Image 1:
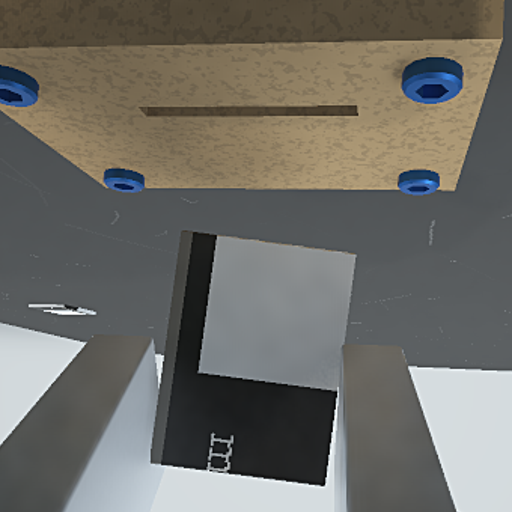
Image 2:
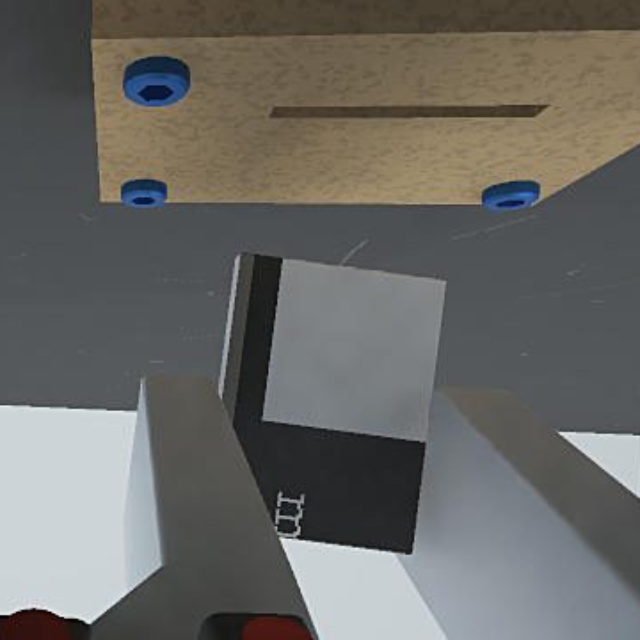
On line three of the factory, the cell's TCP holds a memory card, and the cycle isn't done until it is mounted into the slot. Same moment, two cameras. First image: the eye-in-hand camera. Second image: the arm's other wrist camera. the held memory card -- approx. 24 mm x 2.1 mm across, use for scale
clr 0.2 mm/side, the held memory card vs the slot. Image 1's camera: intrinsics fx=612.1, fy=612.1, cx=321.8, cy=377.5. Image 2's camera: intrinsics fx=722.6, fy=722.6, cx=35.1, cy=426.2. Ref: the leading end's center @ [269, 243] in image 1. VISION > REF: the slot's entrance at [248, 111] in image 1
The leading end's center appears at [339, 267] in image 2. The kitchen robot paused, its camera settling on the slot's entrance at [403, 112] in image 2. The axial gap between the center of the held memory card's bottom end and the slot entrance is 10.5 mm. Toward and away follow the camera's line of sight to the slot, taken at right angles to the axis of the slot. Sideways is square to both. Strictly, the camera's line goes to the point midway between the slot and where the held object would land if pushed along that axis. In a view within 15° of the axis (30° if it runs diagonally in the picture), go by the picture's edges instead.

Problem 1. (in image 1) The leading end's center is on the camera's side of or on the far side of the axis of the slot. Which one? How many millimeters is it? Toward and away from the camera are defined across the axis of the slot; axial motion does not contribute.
Far side, 16 mm
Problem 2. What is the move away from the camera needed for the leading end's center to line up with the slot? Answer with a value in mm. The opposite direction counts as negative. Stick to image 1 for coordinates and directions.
-16
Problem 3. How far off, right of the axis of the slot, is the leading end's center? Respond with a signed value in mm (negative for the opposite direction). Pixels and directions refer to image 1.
3
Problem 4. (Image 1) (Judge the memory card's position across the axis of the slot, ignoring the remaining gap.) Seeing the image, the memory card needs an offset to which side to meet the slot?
The left
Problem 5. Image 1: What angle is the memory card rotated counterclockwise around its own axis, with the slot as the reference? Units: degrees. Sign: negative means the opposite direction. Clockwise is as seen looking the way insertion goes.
-7
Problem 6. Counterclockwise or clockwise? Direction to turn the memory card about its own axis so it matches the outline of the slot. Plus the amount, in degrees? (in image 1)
Counterclockwise, 7°
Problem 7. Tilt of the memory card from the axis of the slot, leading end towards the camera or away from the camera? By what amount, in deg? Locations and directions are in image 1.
Towards, 1°
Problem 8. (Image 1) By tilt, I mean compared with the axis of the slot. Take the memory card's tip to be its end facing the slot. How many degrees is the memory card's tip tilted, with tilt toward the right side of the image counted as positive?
5°
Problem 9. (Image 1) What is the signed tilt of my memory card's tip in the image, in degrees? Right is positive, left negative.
5°
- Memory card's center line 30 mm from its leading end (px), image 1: [240, 459]
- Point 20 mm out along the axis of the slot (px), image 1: [239, 291]
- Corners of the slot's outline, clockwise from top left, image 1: [138, 107], [357, 105], [358, 115], [146, 116]
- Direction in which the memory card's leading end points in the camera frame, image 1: [0.13, -0.99, 0.02]
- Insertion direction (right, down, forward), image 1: [0.04, -1.00, 0.02]
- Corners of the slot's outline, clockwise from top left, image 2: [273, 106], [550, 104], [535, 117], [267, 118]
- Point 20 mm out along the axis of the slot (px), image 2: [396, 324]
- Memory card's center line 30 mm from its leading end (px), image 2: [307, 523]
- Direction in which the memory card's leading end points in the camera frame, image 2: [0.13, -0.99, 0.02]
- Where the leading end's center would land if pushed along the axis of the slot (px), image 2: [343, 178]
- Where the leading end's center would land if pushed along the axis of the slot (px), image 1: [273, 167]
